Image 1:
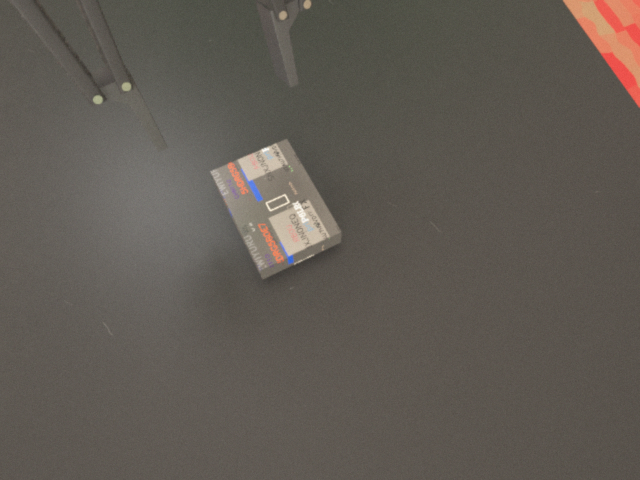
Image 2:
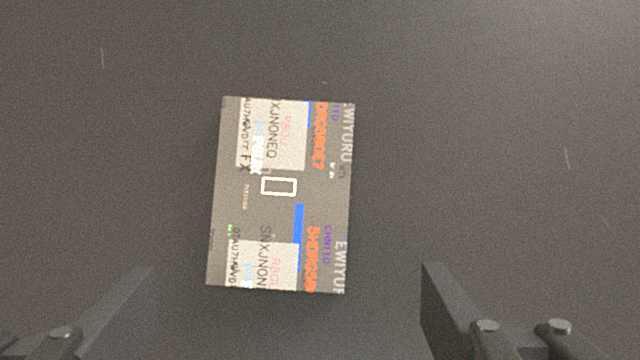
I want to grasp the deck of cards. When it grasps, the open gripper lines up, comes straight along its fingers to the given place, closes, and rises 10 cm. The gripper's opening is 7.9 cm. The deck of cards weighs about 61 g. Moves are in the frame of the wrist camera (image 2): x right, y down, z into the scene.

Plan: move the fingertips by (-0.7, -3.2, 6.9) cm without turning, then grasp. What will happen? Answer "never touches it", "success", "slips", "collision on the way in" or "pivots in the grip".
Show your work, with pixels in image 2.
Open fingertips: (193, 187) and (373, 185)
Their height above the table: 1.1 cm
Way in: clear.
The fingers overlap it by 0.9 cm from their tips.
Width at the pads: 5.9 cm
Once gripped, the pads press on it about 5° from head-on.
Weight: about 61 g
Center of mass: (283, 194)
The pads can hold that.
Answer: success
